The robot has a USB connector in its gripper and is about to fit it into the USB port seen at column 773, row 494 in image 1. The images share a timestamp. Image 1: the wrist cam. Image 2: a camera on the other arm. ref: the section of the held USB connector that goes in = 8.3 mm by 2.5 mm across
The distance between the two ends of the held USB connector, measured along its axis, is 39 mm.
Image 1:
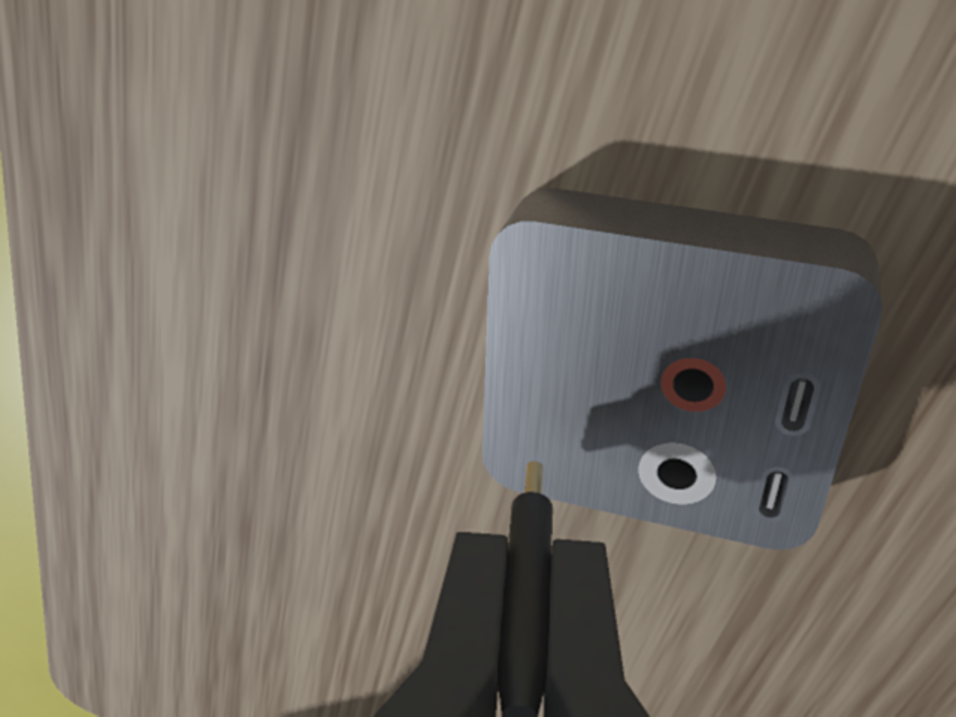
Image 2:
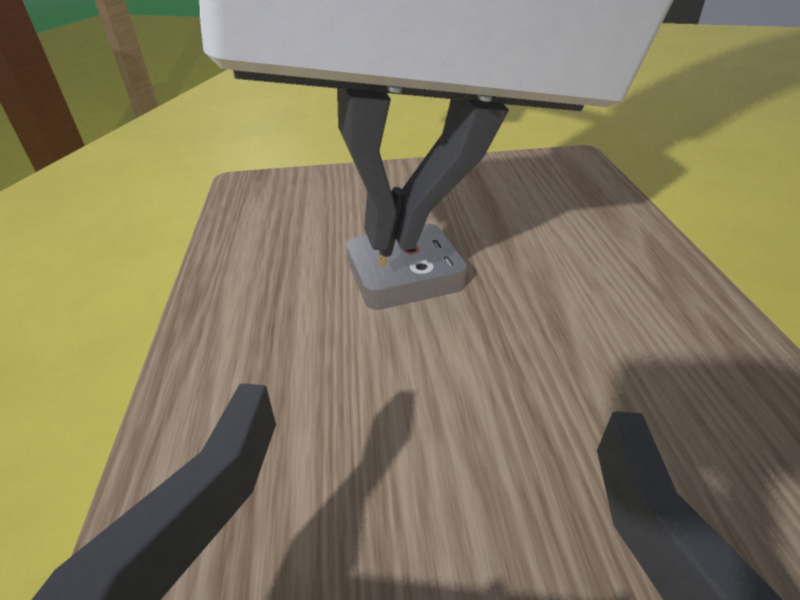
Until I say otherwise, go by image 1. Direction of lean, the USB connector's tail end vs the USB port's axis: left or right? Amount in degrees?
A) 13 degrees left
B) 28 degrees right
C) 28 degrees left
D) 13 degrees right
D

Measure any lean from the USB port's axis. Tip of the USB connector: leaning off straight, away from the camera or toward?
Toward

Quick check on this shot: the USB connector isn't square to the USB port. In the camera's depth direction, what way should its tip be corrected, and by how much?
Away from the camera, 6°

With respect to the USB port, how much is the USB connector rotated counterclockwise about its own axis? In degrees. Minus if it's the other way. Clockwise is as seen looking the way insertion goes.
0

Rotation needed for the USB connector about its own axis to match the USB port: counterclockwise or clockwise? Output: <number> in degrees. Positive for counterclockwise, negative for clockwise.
0
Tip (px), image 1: (533, 479)
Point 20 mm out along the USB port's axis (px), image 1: (766, 591)
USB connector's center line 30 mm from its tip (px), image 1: (523, 654)
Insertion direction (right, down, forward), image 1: [0.31, -0.52, 0.80]
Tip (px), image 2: (381, 262)
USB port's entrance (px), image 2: (448, 261)
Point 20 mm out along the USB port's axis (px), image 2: (449, 226)
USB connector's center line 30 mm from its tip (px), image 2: (394, 208)
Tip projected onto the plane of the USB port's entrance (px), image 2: (382, 275)
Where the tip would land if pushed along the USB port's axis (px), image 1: (546, 447)

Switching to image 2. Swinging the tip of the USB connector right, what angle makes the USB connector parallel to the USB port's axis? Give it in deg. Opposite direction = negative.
+14

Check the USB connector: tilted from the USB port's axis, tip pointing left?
Yes
